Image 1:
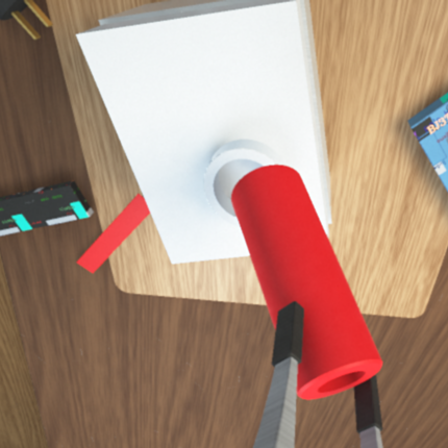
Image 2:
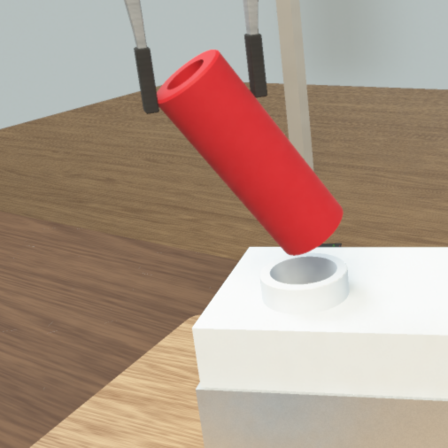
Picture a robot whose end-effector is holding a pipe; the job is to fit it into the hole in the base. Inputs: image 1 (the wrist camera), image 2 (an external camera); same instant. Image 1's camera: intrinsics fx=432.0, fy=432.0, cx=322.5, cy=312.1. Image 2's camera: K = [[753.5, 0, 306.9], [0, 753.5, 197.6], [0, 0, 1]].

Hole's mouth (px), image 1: (246, 191)
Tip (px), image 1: (267, 192)
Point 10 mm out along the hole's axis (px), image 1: (243, 199)
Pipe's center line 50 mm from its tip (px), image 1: (302, 282)
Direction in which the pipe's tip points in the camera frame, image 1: [-0.34, -0.86, 0.38]
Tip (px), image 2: (312, 228)
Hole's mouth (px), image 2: (303, 270)
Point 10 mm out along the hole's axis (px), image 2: (301, 252)
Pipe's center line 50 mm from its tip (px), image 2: (250, 152)
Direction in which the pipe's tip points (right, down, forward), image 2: [0.57, 0.70, 0.44]
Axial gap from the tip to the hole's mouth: 0.030 m
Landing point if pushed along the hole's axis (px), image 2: (317, 284)
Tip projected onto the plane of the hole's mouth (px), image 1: (273, 167)

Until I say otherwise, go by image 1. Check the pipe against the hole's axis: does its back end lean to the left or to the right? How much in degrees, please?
Right, 27°

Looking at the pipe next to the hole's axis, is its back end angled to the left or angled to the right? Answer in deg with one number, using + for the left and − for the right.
-27

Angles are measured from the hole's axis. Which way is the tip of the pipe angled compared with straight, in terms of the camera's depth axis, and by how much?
Toward the camera, 18°

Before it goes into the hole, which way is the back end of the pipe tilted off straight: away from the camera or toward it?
The back end is tilted 18° away from the camera.

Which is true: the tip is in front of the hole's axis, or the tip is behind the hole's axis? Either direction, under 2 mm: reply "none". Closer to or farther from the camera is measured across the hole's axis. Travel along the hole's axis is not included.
In front

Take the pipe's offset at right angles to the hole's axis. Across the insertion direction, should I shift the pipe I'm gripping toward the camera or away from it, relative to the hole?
I should shift it away from the camera.

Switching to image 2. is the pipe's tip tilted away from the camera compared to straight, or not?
yes

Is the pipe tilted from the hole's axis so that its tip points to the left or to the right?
Right

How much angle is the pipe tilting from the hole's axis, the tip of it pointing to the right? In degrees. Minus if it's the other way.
+30
